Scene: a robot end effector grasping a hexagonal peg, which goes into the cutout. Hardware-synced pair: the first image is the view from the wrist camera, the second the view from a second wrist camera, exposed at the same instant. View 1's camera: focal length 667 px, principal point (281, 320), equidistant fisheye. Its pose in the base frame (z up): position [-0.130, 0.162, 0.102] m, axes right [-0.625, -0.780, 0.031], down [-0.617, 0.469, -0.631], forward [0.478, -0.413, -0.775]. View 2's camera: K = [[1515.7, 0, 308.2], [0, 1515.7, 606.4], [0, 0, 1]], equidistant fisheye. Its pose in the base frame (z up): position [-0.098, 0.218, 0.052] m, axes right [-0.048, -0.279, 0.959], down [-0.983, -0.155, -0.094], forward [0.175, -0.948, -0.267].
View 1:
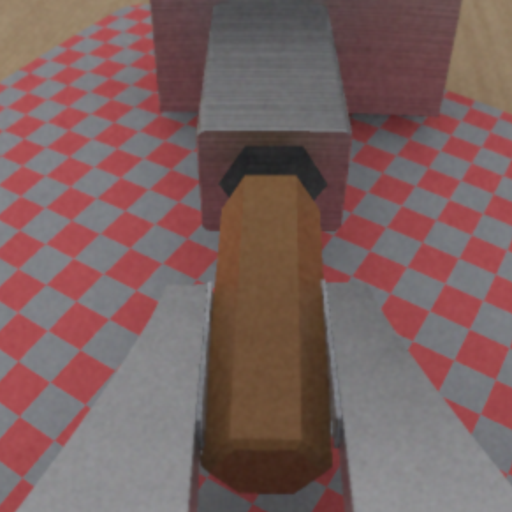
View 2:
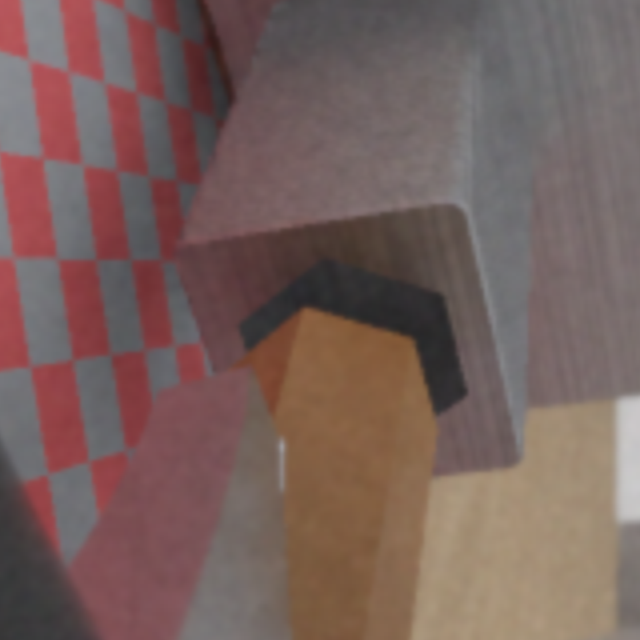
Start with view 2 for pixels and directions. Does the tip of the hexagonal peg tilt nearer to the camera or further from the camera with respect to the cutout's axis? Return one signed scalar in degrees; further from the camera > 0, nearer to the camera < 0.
1
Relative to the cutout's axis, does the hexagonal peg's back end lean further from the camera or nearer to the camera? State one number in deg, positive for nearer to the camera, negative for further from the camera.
1
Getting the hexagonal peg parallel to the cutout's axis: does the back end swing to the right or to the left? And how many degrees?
Right, 1°
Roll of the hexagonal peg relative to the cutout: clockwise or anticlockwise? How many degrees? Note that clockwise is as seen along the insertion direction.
Anticlockwise, 1°
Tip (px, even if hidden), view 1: (270, 205)
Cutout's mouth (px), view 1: (273, 183)
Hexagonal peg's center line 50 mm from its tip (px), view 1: (266, 462)
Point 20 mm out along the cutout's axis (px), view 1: (275, 262)
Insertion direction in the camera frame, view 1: [-0.03, -0.78, 0.63]
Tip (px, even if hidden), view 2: (335, 391)
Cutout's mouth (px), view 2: (353, 359)
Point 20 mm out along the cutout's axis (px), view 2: (323, 516)
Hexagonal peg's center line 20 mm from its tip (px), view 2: (299, 552)
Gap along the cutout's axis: 5.1 mm
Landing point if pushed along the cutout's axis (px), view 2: (342, 356)
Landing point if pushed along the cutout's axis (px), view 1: (270, 187)
